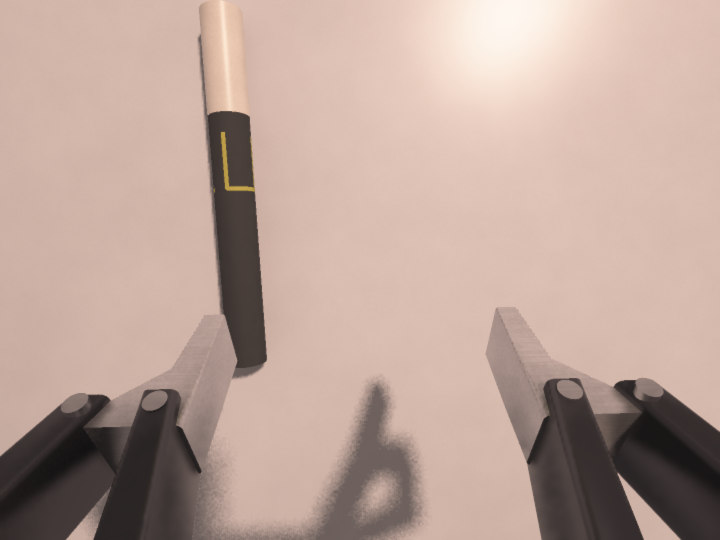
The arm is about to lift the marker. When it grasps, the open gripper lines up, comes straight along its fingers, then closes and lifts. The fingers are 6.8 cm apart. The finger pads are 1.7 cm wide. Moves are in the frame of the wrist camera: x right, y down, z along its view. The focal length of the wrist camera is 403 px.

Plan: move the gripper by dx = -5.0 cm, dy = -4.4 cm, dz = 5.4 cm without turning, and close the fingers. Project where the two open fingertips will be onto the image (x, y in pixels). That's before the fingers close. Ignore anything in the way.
[149, 203] and [321, 199]

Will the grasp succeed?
Yes.

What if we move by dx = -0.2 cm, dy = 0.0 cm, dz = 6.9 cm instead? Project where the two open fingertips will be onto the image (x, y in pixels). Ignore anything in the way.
[277, 311] and [433, 307]

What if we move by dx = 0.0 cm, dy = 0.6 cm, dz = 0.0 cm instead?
[231, 363] and [490, 356]

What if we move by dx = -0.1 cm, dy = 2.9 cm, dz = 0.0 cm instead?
[228, 448] and [487, 441]

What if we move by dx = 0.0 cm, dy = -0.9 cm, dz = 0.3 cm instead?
[234, 303] and [486, 296]
